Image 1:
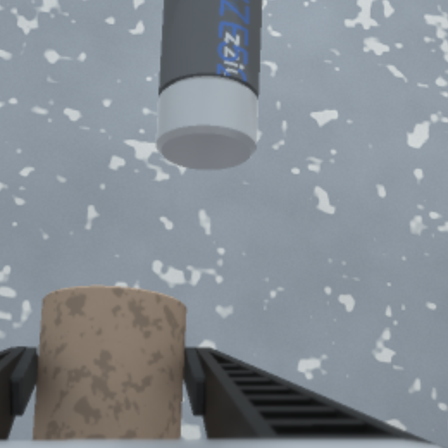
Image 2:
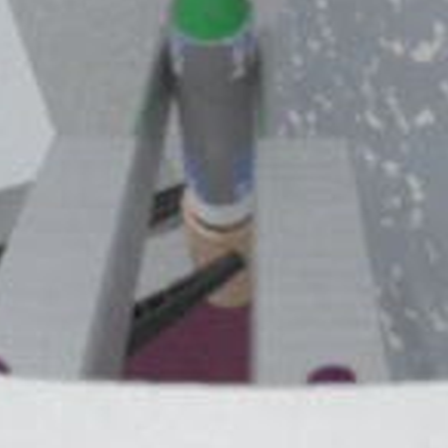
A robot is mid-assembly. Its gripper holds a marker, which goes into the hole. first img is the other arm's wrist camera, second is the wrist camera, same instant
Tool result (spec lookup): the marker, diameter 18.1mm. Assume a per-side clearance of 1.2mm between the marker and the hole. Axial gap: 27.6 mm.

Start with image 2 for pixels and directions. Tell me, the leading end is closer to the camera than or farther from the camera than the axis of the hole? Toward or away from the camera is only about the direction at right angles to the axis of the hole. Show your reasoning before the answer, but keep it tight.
Image 2: leading end at x=222, y=198, hole at x=224, y=202
Image 1: leading end at x=205, y=152, hole at x=114, y=304
Let g be the gap along the axis, d the offset away from image 2's camera, and s the offset to the right in image 2
s ≈ -0.4 mm
In image 2 it looks 1.1 mm out along the axis: 0.52 g + 0.86 d = 1.1
In image 1 it looks 28.0 mm out along the axis: 0.97 g - 0.07 d - 0.23 s = 28.0
Solving: g = 27.7 mm, d = -15.4 mm
So: Closer
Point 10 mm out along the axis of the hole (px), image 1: x=118, y=250
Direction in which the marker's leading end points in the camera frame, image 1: [-0.05, 0.99, -0.14]
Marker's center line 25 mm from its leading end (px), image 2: x=218, y=145
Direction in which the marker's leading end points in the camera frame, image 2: [0.00, 0.67, 0.74]
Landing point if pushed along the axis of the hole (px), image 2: x=225, y=245
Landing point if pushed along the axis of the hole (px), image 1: x=198, y=302
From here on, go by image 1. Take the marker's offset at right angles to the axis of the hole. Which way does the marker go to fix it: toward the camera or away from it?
Away from the camera, 4.2 mm.
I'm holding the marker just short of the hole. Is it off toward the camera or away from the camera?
It's off toward the camera.
